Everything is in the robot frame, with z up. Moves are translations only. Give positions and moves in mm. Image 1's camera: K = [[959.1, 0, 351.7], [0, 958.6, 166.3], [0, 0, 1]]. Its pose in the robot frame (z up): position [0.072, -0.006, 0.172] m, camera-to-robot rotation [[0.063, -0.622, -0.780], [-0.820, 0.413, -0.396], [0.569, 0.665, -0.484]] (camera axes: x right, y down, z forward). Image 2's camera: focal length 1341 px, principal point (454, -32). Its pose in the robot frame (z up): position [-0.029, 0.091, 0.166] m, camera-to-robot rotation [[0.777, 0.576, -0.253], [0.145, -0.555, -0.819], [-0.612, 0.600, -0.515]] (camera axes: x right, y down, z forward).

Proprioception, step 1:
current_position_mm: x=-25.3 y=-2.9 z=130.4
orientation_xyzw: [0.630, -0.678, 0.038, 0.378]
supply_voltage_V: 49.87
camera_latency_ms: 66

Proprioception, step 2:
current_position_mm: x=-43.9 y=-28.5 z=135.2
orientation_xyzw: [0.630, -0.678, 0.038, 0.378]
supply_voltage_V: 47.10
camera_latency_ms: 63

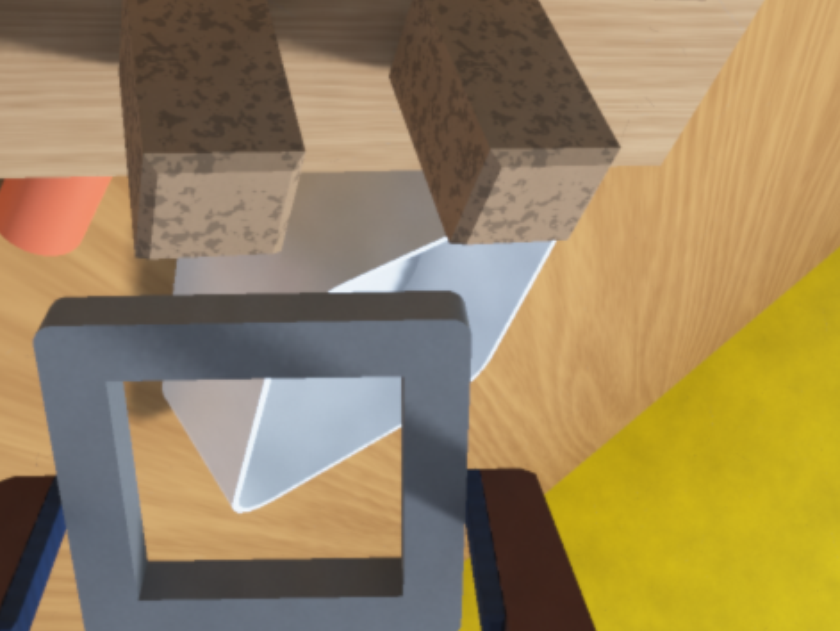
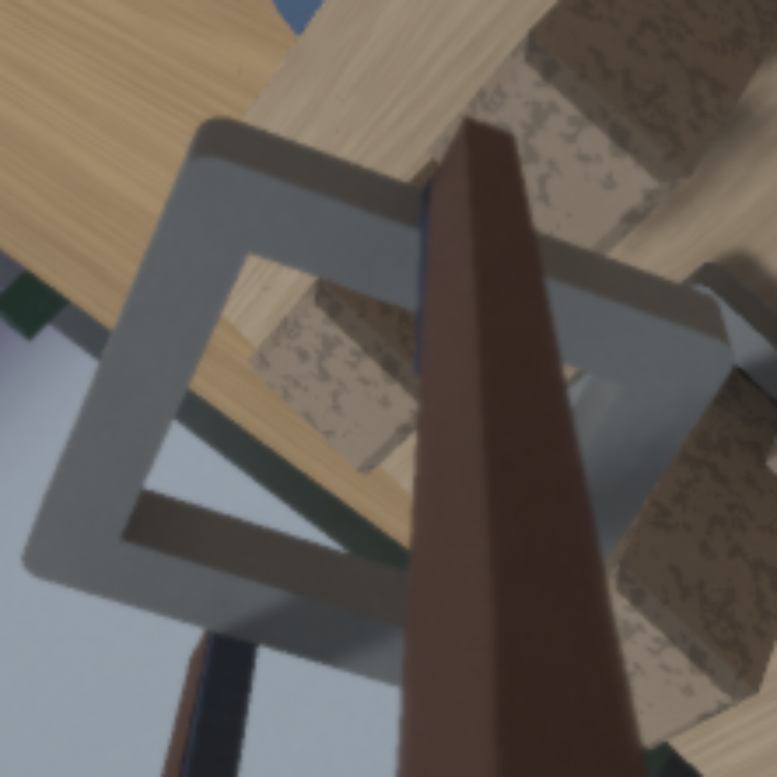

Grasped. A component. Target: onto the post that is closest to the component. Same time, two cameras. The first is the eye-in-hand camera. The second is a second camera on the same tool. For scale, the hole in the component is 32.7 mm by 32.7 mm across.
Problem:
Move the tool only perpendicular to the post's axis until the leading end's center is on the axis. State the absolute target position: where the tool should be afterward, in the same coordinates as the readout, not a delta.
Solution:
x=-45.0 y=-27.6 z=134.9
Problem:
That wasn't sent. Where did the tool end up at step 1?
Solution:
x=-25.3 y=-2.9 z=130.4
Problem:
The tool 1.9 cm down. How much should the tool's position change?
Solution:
x=0.0 y=0.0 z=-19.0
